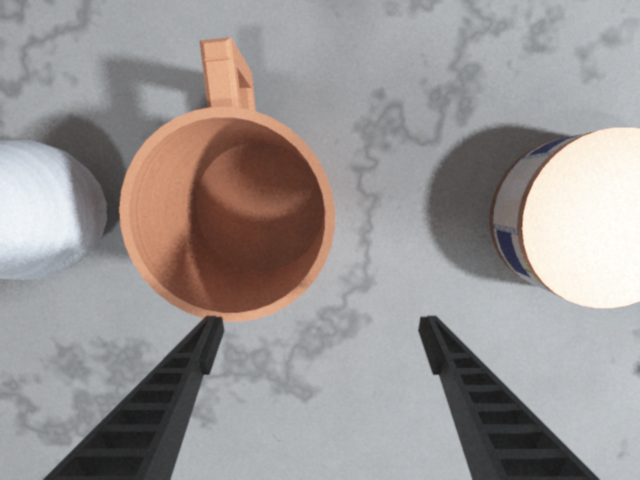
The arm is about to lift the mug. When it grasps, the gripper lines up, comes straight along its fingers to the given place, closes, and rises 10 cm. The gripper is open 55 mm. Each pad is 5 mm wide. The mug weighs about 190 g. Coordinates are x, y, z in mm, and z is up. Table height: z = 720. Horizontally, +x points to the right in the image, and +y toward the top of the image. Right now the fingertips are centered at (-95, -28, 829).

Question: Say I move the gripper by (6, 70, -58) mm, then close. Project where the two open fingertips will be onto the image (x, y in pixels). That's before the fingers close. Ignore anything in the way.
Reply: (269, 108) and (402, 108)

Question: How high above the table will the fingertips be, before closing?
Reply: 51 mm

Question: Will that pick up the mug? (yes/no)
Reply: no

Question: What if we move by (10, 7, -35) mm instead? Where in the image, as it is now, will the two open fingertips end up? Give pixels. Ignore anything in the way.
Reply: (273, 270) and (421, 270)

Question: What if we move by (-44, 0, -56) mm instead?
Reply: (155, 275) and (282, 275)
